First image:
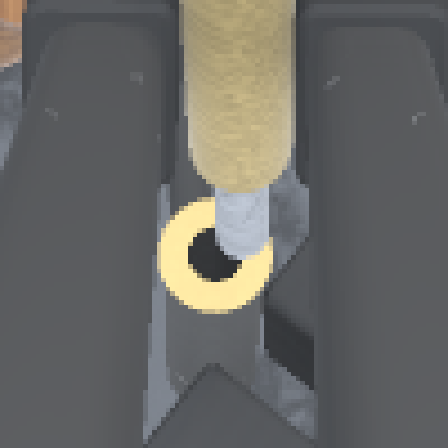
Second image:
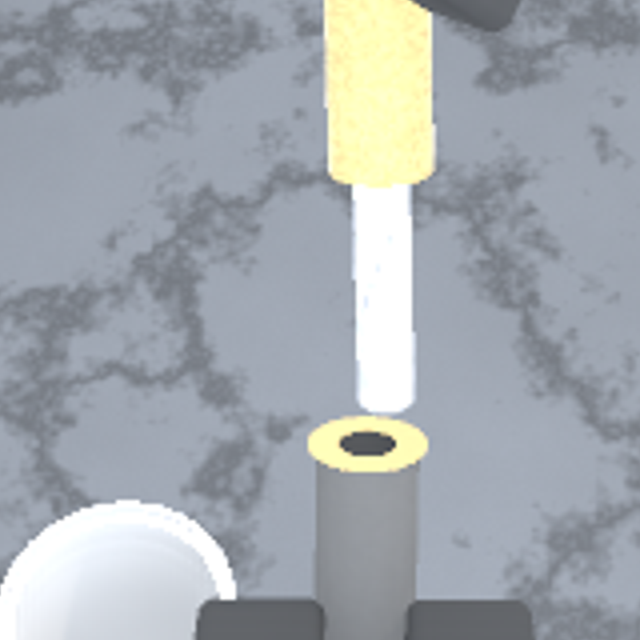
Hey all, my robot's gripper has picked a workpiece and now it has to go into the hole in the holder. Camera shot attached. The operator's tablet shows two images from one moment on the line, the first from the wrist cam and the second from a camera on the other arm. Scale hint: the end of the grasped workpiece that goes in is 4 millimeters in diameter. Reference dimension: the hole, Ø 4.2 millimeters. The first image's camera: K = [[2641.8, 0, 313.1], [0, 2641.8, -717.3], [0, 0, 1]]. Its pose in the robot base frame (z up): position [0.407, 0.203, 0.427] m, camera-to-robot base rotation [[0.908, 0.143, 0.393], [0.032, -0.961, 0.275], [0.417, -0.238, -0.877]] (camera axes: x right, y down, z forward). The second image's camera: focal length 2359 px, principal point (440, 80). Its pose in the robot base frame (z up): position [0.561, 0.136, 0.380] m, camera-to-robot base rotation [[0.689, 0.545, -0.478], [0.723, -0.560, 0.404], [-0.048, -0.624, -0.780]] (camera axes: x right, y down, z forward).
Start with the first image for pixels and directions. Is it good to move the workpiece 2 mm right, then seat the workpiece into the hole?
No. That move goes the wrong way. Shift the workpiece 2 mm left. Then slide it straight in.

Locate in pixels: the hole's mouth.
(215, 254)

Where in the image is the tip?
(242, 235)

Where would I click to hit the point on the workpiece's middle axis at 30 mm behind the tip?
(239, 71)

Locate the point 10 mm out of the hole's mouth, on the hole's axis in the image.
(217, 203)

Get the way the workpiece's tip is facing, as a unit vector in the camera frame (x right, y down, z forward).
[-0.01, 0.64, 0.77]

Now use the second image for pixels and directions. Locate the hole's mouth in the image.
(367, 444)

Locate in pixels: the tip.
(386, 406)

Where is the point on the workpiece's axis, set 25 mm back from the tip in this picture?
(379, 72)

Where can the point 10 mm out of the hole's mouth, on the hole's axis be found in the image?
(369, 317)

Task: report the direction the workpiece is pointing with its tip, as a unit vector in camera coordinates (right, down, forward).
[0.01, 0.95, 0.30]

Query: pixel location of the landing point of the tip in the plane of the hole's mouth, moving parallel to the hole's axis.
(385, 454)

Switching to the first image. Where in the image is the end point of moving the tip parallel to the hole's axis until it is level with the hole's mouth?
(241, 253)

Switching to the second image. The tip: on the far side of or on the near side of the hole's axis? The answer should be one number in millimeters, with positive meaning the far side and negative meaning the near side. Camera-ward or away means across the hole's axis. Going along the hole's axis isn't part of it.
-2

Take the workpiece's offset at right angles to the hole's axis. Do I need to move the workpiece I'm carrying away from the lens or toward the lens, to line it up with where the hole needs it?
I need to move it away from the lens.
